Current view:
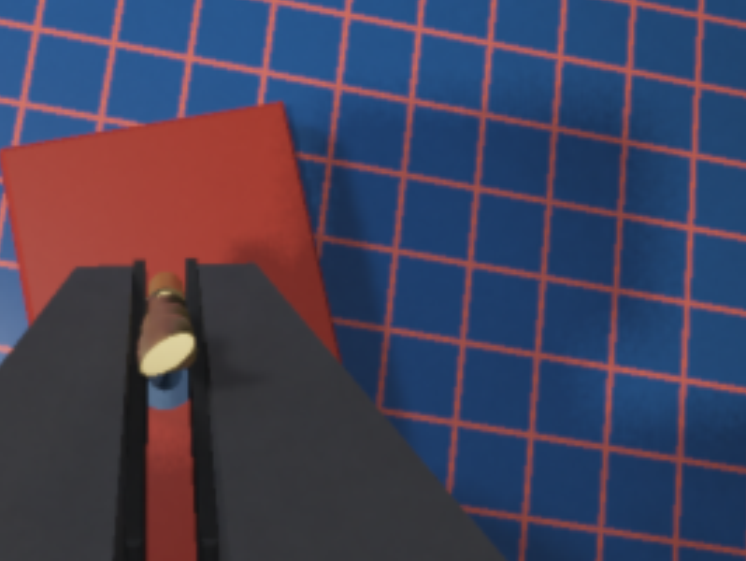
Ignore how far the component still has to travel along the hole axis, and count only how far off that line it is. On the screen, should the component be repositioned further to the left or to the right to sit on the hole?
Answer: It should be repositioned further to the right.
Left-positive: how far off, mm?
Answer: 1 mm
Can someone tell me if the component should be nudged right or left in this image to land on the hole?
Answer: It should be nudged right.
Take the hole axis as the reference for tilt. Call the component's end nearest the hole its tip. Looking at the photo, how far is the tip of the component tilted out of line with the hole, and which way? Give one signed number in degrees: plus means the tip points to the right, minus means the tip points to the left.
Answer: 9°
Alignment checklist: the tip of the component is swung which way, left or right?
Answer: right
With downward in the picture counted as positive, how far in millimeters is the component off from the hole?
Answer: -9 mm
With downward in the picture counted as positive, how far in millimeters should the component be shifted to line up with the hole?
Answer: +9 mm
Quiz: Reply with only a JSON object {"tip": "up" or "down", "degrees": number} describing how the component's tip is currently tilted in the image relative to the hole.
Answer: {"tip": "up", "degrees": 8}
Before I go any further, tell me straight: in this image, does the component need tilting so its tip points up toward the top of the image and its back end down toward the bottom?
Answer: No
